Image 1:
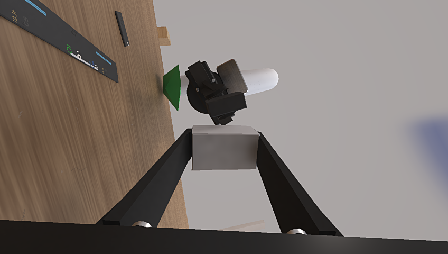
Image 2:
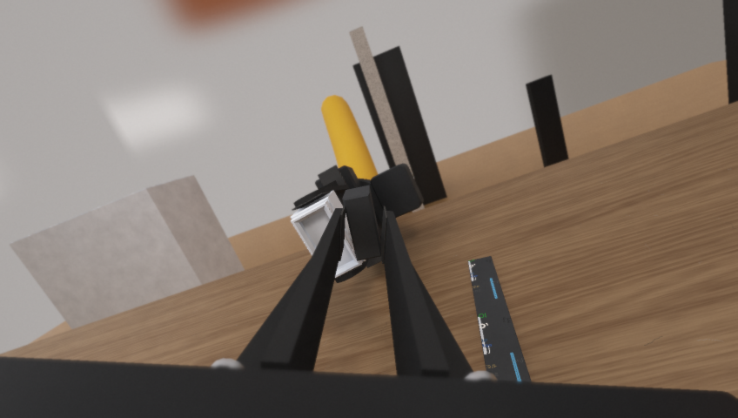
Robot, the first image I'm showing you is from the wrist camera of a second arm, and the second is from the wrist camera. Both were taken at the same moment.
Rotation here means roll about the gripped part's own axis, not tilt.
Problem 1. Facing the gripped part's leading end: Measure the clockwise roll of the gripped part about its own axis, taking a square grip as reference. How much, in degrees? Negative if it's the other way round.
15.0

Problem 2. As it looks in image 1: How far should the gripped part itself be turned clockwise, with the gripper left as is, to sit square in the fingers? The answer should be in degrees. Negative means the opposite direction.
-15.0

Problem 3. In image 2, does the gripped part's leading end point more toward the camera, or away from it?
away

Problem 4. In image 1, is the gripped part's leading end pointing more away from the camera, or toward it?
toward
